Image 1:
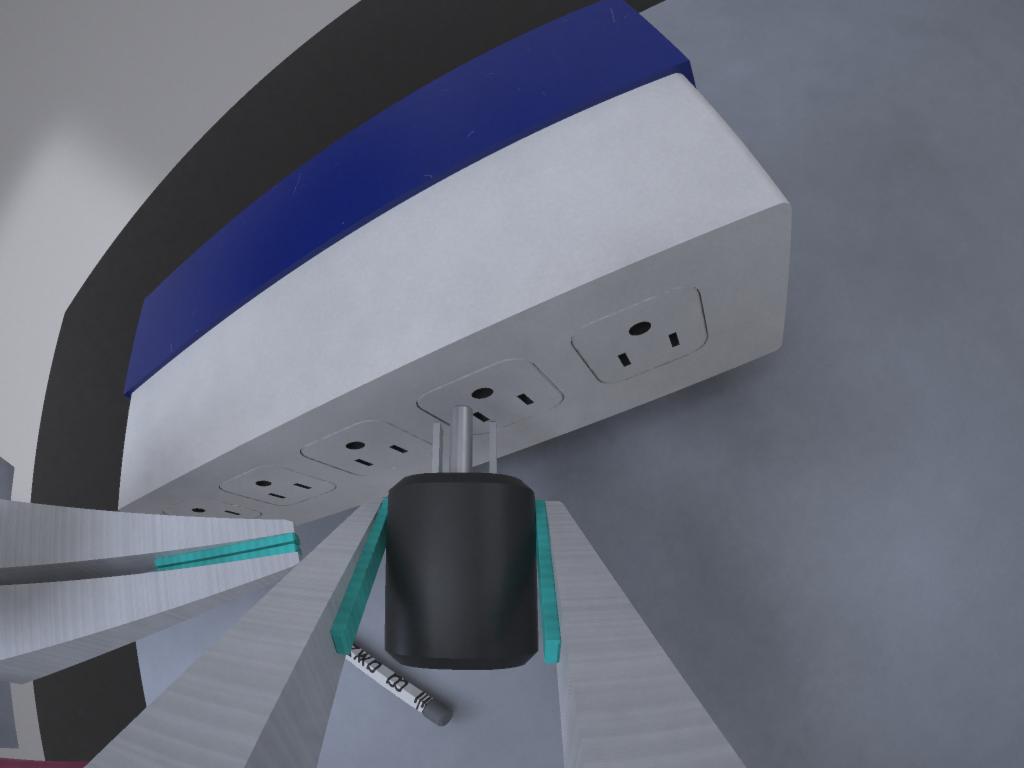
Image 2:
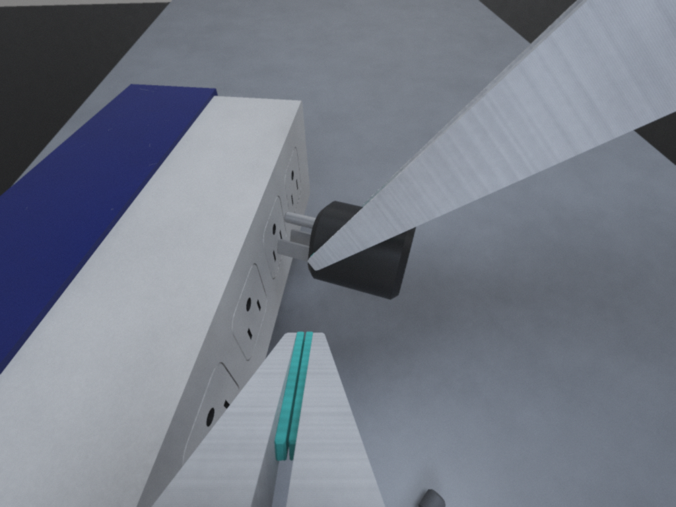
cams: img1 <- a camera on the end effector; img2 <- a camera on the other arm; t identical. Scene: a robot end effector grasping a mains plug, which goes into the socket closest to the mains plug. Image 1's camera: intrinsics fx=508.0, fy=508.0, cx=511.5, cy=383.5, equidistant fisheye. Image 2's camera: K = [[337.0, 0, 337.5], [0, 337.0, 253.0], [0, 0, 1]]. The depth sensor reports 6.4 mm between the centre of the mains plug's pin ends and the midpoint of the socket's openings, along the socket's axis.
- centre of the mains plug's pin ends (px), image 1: [464, 417]
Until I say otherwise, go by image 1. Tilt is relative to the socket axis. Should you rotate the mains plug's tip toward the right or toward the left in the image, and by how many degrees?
Toward the left, 10.6°
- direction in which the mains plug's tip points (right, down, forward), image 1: [-0.02, -0.92, 0.40]
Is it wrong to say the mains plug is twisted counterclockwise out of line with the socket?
Yes
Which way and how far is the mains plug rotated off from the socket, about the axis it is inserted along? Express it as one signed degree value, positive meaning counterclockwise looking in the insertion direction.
-25.1°
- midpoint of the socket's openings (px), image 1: [493, 401]
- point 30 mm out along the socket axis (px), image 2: [341, 244]
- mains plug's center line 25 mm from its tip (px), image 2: [341, 243]
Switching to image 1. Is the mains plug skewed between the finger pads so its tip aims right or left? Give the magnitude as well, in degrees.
0.9 deg left
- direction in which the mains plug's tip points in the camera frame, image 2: [-0.95, -0.24, 0.21]
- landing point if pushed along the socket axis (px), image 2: [270, 228]
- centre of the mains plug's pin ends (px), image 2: [285, 229]
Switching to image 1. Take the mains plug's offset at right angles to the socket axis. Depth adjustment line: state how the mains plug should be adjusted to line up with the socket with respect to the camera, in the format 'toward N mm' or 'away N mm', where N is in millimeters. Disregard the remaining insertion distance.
away 8 mm
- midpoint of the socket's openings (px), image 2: [276, 238]
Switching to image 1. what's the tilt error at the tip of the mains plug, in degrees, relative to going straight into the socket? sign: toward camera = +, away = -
+4.8°
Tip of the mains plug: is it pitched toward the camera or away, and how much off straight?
Toward, 4.8°
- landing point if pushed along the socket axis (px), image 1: [459, 392]
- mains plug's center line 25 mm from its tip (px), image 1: [462, 530]
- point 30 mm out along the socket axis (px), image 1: [519, 521]
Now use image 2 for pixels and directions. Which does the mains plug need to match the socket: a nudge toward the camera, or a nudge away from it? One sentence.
It needs a nudge away from the camera.
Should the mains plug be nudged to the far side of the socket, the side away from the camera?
Yes
